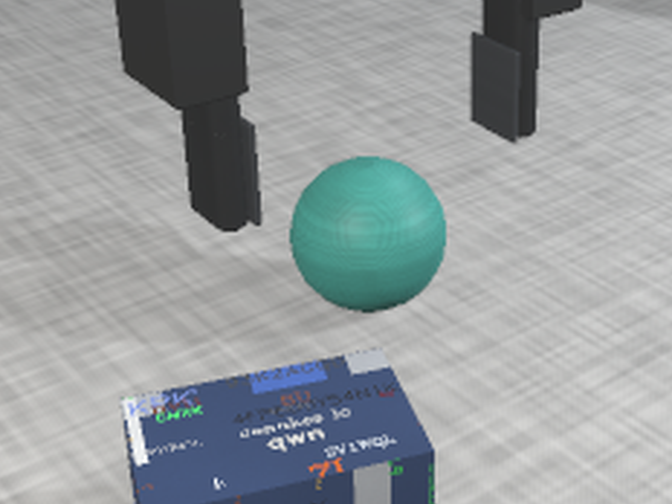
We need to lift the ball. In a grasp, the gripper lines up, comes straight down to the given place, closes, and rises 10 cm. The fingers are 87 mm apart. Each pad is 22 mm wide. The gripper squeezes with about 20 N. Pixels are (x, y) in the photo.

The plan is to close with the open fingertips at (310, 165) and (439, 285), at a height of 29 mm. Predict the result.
It's held firmly, and lifts cleanly.
